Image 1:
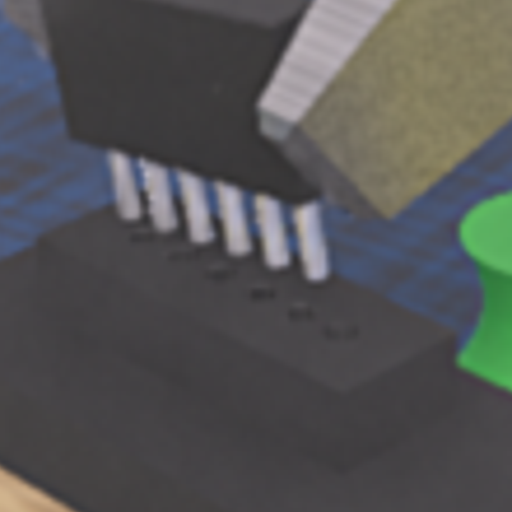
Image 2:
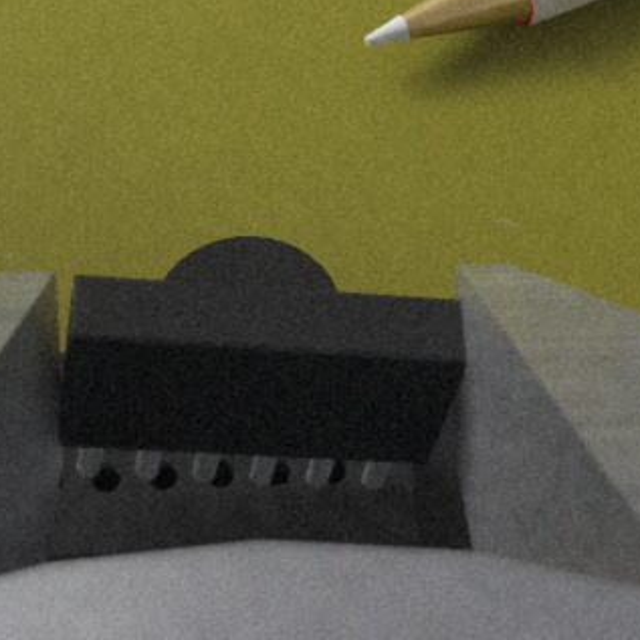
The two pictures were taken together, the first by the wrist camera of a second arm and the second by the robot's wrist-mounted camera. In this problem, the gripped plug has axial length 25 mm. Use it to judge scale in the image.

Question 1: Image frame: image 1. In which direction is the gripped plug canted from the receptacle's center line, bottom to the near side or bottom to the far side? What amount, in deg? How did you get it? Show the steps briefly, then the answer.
If it were straight, the gripped plug would be seen about 62° from end-on
It's seen about 66° from end-on
Its back end leans 66 - 62 = 4° to the far side, so its bottom points to the near side
=> 4 degrees to the near side
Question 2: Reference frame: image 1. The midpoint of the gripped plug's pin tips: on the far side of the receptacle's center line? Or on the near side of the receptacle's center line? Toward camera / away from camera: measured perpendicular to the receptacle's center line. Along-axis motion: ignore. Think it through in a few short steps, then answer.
Image 1: bottom at [220, 243], receptacle at [240, 281]
Image 2: bottom at [232, 474], receptacle at [192, 474]
Let g be the gap along the axis, d the offset away from image 1's camera, and s the offset to the right in image 1
s ≈ -1.7 mm
In image 1 it looks 3.5 mm out along the axis: 0.87 g + 0.49 d = 3.5
In image 2 it looks -0.2 mm out along the axis: 0.44 g - 0.65 d - 0.62 s = -0.2
Solving: g = 2.1 mm, d = 3.4 mm
=> Far side
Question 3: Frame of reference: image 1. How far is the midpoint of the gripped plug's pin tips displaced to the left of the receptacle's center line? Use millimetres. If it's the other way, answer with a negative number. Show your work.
Bottom at [220, 243], receptacle at [240, 281]
Gap along the axis ≈ 2.1 mm
Pushed straight in, it lands at [221, 263]
Its miss has a component of 18.3 px left
Scale that way ≈ 11.08 px/mm
Offset = 18.3 / 11.08 = 1.7 mm
=> 1.7
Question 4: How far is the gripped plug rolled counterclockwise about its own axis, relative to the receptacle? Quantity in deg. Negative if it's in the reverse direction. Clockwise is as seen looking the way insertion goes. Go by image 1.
-1
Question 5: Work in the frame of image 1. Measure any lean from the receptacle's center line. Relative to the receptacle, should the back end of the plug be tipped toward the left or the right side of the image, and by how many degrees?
Toward the right side, 8 degrees
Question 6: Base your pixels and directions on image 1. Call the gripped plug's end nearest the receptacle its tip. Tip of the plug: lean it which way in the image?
Left
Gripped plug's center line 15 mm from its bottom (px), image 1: [192, 89]
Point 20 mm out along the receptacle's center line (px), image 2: [184, 365]
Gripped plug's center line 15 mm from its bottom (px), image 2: [256, 383]
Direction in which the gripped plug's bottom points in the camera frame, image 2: [-0.20, 0.63, 0.75]
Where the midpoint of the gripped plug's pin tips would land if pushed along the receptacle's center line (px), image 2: [232, 484]
